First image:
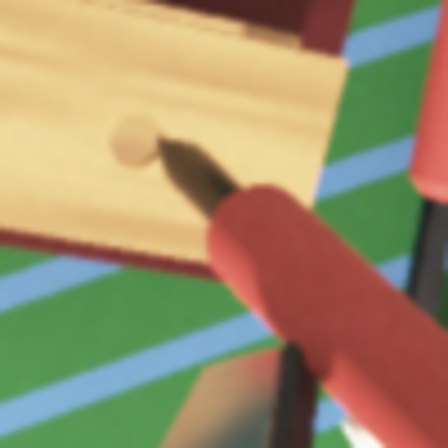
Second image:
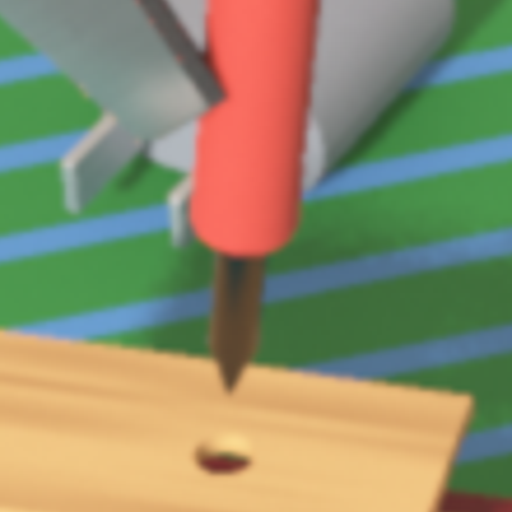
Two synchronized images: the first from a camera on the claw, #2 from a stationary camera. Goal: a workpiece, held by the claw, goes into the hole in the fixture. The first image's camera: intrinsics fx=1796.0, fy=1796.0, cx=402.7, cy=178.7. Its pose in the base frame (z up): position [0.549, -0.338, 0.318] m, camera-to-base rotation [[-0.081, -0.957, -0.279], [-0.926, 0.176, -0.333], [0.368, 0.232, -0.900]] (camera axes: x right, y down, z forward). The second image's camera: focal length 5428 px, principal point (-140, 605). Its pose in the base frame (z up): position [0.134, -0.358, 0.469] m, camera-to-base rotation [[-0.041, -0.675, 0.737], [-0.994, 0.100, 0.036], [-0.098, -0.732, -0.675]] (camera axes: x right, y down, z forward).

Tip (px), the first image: (159, 139)
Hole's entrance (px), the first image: (137, 140)
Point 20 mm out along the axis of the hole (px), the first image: (189, 187)
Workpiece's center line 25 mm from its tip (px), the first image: (261, 239)
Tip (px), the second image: (229, 391)
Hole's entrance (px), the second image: (224, 454)
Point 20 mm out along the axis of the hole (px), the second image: (212, 284)
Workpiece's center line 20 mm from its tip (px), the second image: (242, 242)
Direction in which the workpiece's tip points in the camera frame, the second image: [0.00, 0.62, 0.78]
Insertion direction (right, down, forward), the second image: [0.10, 0.73, 0.67]
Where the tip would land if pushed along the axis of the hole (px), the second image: (232, 443)
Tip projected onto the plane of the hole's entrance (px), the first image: (144, 125)

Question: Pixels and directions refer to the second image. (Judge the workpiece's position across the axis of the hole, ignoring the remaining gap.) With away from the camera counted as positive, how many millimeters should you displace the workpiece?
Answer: -1.4 mm

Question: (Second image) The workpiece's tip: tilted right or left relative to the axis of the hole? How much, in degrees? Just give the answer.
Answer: 6 degrees left

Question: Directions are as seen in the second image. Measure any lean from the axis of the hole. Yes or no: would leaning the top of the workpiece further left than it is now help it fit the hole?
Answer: yes

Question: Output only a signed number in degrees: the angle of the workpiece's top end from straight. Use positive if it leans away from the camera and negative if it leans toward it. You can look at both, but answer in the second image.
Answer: -9

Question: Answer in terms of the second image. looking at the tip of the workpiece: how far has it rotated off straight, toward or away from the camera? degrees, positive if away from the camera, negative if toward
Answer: +9°

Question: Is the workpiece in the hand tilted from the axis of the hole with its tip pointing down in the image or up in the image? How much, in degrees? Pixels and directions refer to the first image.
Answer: 9 degrees up

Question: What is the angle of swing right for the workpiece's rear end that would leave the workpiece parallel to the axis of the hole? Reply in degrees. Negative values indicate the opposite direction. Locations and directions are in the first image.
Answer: -6

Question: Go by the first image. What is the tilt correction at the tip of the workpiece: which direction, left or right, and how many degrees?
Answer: Right, 6°
